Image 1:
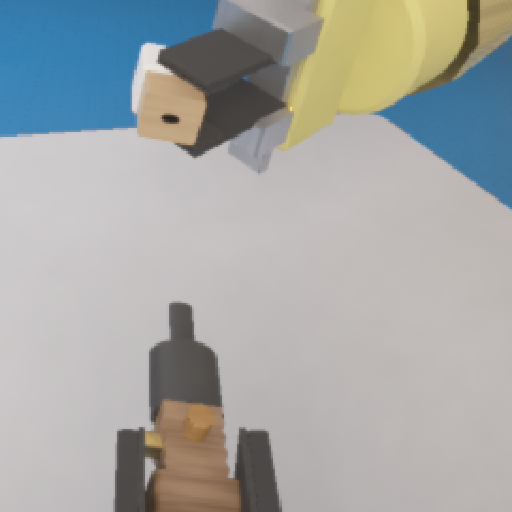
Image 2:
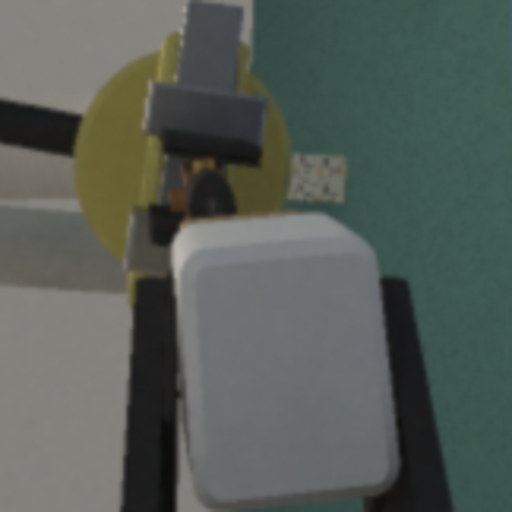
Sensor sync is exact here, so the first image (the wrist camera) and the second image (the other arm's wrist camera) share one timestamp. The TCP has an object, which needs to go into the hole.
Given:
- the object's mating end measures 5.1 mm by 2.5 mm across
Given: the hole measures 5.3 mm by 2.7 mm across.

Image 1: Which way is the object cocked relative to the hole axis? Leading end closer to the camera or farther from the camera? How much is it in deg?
0.1° farther

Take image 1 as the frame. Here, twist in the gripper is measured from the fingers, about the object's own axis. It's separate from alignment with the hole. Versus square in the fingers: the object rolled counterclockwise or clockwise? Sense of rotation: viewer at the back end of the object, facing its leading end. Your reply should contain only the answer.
Clockwise

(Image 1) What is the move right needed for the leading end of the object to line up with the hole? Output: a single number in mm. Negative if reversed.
0.5

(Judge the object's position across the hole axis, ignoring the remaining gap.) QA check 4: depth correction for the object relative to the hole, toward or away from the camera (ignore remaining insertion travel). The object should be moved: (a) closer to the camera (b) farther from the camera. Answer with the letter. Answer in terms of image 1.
a

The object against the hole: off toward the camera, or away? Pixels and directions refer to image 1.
away
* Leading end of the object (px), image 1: (180, 306)
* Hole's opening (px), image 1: (170, 119)
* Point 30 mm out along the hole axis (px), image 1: (174, 179)
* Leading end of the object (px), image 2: (218, 216)
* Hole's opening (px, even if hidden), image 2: (247, 296)
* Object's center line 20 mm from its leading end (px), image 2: (210, 203)
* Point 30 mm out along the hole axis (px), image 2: (224, 252)
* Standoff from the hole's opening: 70.0 mm
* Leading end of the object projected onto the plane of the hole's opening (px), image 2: (271, 296)
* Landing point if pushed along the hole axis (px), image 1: (169, 127)
